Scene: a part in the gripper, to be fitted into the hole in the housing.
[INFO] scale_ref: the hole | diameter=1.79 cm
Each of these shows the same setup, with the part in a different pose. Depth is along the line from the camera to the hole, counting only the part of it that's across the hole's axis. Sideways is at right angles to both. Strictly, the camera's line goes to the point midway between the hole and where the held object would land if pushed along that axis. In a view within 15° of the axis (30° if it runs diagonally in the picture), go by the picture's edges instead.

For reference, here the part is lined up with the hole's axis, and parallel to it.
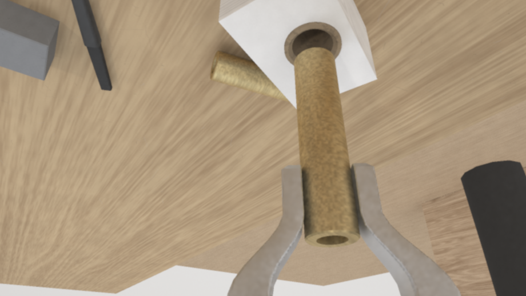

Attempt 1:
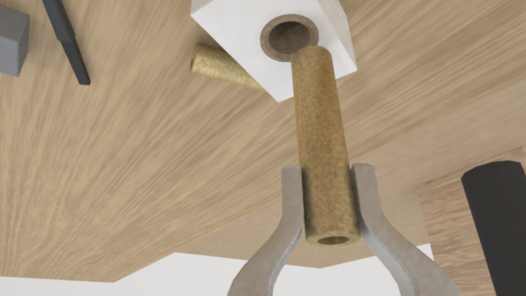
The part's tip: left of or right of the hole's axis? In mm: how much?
Right, 8 mm
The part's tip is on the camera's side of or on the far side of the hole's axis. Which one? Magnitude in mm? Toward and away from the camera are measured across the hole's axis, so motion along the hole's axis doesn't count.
Far side, 4 mm
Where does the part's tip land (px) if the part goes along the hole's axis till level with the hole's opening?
[309, 45]
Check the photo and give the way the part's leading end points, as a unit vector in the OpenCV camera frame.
[-0.03, -0.88, 0.47]

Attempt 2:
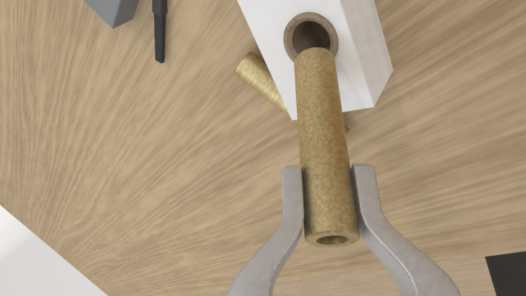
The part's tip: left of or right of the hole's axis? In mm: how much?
Right, 7 mm
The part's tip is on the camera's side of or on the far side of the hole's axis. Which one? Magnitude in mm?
Far side, 1 mm
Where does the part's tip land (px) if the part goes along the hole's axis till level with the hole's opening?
[319, 57]
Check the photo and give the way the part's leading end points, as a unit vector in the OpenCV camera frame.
[0.00, -0.87, 0.49]

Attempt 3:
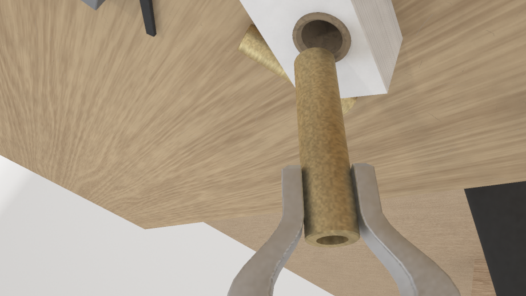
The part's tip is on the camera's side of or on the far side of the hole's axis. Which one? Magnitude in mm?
Far side, 5 mm
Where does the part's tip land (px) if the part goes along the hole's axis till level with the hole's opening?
[319, 51]
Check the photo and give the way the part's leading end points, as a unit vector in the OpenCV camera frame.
[0.00, -0.87, 0.49]

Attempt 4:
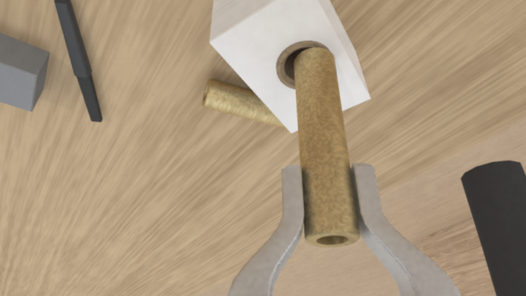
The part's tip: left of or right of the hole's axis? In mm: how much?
Right, 4 mm
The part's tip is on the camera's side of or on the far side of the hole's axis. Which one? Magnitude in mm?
Camera's side, 2 mm
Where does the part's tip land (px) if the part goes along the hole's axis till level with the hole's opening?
[313, 61]
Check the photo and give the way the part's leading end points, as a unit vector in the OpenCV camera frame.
[0.00, -0.87, 0.49]

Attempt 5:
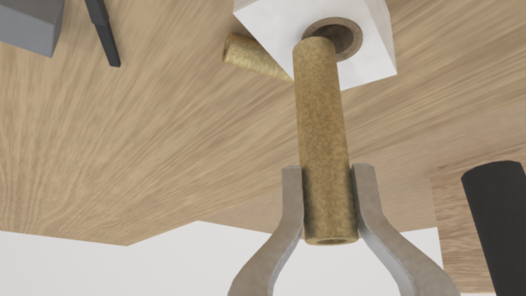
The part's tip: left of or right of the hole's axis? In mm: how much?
Left, 7 mm
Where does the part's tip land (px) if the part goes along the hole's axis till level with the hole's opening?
[313, 43]
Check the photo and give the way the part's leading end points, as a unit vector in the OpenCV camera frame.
[-0.02, -0.92, 0.38]

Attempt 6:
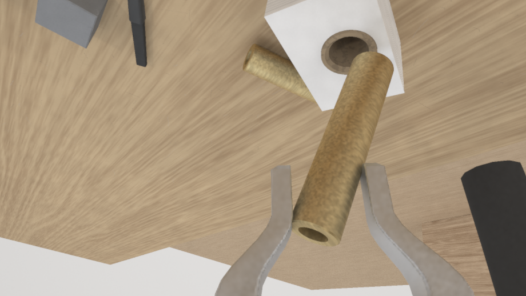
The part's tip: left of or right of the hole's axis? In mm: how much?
Right, 10 mm
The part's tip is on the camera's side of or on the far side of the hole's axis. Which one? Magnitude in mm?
Camera's side, 5 mm
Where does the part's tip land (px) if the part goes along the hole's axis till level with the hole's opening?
[371, 44]
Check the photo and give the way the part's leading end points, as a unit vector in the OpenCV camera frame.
[0.38, -0.81, 0.44]

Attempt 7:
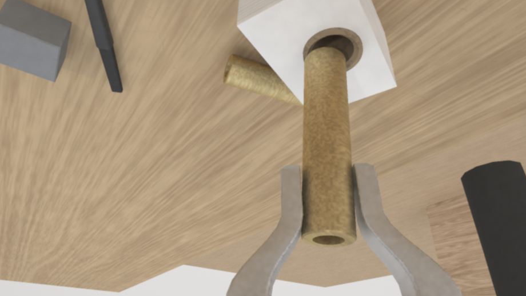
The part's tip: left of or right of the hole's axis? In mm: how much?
Left, 4 mm
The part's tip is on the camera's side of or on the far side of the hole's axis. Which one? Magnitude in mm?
Far side, 1 mm
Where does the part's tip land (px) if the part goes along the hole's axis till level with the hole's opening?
[324, 58]
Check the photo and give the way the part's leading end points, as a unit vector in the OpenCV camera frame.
[0.07, -0.87, 0.49]
